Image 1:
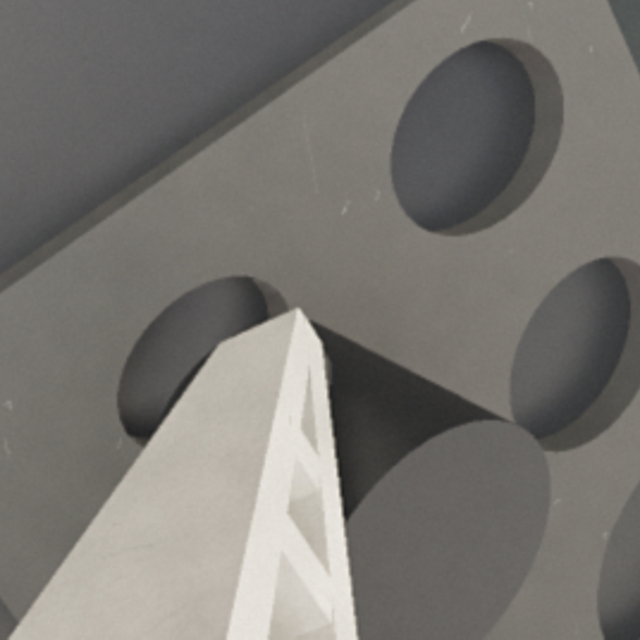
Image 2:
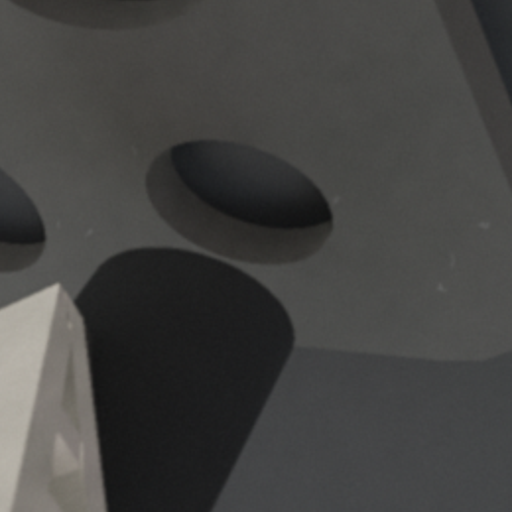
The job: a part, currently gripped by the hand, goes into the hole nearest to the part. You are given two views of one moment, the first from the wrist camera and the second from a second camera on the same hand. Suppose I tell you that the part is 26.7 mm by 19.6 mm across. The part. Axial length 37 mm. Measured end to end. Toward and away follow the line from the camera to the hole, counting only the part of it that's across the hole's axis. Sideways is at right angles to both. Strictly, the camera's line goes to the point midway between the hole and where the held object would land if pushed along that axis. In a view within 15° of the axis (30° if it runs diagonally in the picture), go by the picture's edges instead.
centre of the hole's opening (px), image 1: [209, 362]
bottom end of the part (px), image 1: [252, 415]
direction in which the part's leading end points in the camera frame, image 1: [-0.49, -0.03, 0.87]
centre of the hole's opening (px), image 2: [233, 204]
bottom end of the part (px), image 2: [186, 315]
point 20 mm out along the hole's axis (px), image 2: [155, 318]
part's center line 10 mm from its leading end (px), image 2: [145, 381]
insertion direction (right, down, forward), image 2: [0.53, -0.54, 0.65]
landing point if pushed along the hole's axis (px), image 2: [258, 206]
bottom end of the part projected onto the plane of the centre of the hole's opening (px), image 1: [186, 378]

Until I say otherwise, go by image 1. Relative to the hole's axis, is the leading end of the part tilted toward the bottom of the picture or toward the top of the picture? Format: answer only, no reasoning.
up

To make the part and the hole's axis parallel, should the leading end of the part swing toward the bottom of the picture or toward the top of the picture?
down

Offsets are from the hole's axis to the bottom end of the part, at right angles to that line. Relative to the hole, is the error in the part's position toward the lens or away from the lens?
Toward the lens

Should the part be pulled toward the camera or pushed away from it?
pushed

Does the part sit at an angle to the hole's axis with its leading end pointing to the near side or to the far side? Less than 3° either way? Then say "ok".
ok

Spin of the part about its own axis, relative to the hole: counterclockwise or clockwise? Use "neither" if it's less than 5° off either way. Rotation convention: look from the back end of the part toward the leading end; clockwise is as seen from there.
neither

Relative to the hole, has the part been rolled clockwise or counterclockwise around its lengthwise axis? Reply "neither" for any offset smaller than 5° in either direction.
neither

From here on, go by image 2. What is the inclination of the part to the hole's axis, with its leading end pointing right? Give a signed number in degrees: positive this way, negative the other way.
-1.3

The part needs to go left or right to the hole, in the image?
Left
